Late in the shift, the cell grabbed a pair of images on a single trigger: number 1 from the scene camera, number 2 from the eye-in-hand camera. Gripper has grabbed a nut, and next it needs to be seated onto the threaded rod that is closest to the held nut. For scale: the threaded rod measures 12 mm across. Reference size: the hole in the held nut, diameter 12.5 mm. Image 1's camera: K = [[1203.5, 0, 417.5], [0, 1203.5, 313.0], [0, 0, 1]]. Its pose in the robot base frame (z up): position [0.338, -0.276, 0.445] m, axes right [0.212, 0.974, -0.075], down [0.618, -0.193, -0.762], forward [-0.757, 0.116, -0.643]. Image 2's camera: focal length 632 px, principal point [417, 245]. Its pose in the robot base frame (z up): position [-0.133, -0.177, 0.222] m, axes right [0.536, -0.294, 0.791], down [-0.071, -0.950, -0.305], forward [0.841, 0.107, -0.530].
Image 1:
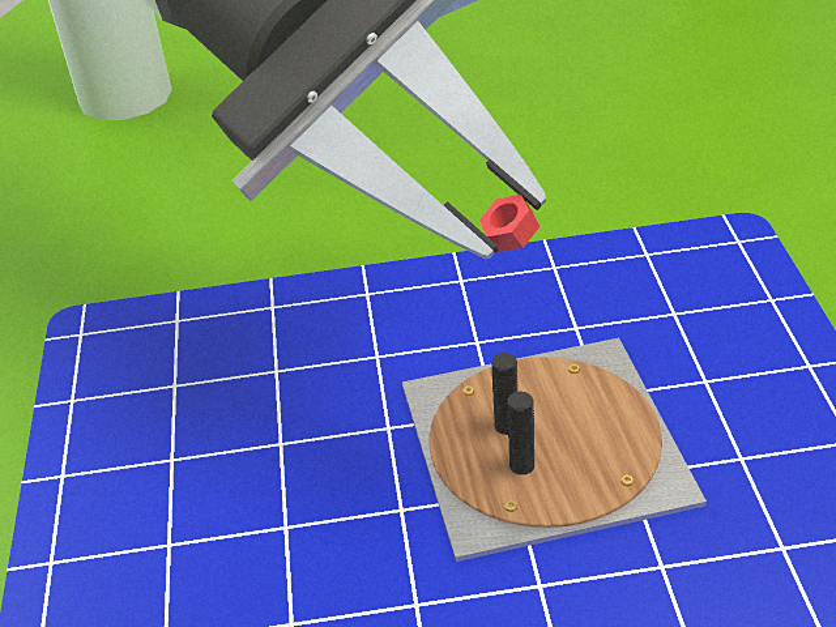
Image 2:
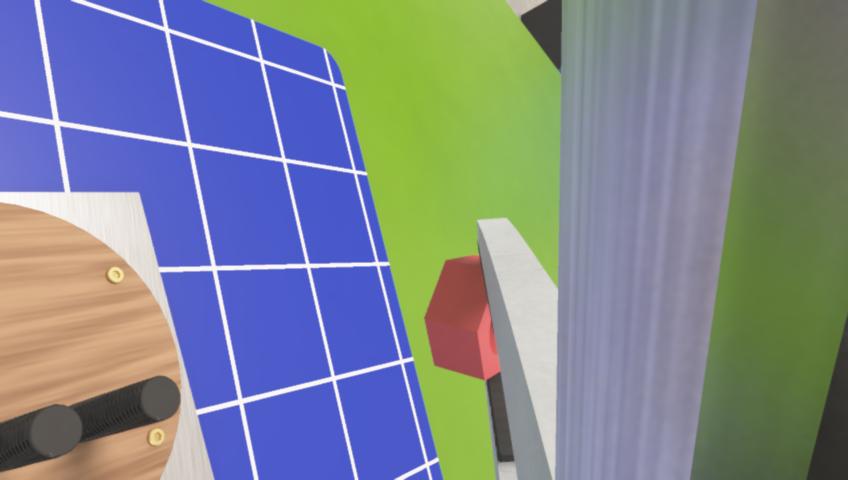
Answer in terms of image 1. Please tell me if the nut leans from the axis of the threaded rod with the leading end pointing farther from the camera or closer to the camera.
Farther

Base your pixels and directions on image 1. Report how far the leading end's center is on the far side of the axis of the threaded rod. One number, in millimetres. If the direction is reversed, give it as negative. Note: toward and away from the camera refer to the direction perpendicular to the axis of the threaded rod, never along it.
0.0

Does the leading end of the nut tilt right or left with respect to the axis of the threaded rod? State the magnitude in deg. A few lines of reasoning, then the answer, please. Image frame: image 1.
Leading end at [515, 231]
10 mm back along its center line: [504, 215]
If it were straight, that would be at [515, 210]
The difference has a component of 11.2 px left
At about 2.58 px/mm, that's 11.2 / 2.58 = 4.3 mm
Its tail end leans asin(4.3 / 10) = 25° that way, so its leading end points right
=> Right, 25°
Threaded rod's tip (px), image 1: [520, 399]
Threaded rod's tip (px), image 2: [161, 397]
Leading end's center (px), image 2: [453, 308]
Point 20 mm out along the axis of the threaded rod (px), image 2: [209, 383]
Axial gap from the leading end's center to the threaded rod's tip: 92.7 mm
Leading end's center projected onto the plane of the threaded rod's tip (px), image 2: [161, 397]
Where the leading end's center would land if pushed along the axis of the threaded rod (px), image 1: [520, 399]
